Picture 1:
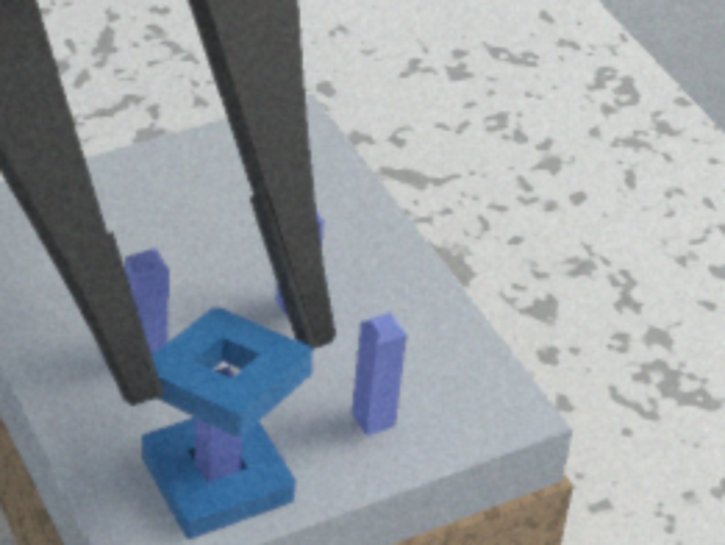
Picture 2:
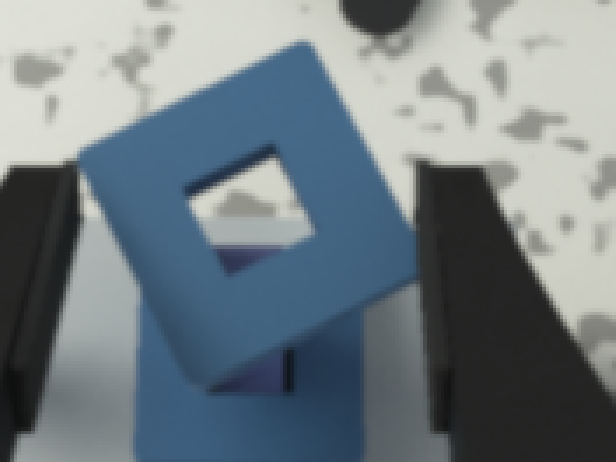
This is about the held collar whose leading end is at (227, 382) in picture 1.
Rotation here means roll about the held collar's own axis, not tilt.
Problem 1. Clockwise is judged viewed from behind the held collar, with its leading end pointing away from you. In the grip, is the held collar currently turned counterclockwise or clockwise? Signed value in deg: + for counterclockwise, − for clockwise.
27

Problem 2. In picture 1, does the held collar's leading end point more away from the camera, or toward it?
Away
